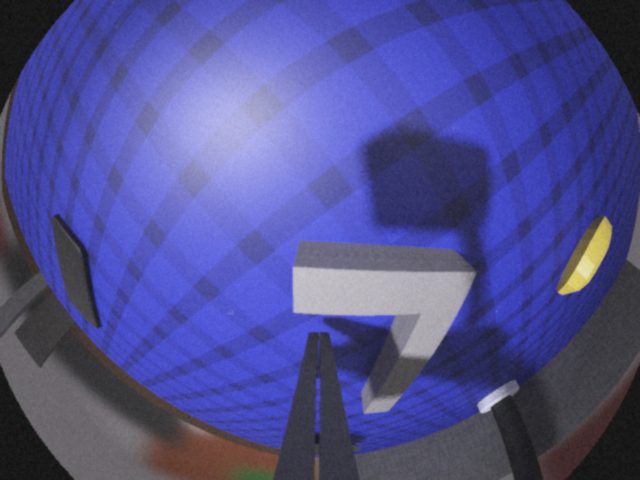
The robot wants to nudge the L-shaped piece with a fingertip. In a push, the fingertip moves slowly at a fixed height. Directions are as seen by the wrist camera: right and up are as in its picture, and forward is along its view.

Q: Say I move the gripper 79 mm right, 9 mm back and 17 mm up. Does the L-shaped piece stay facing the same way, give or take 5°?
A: No
